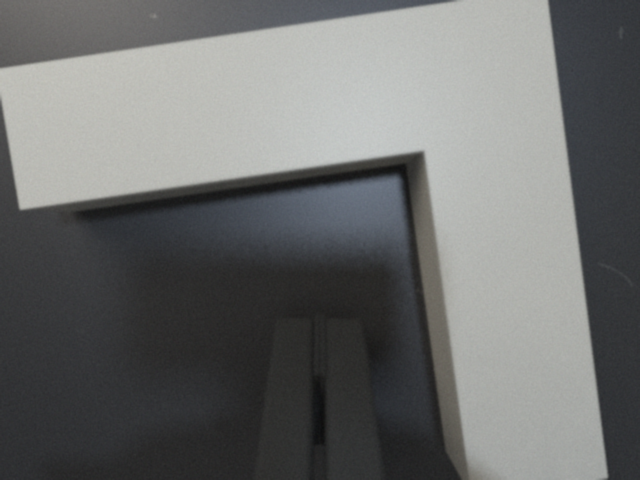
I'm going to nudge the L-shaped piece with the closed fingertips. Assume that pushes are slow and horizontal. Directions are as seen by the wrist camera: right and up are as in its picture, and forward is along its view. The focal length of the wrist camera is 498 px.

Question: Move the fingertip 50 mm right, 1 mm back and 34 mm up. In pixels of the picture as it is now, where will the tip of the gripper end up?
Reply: (537, 203)

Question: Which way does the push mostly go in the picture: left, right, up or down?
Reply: right

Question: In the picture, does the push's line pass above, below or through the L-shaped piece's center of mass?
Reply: Below it

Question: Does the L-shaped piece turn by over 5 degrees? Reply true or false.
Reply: true
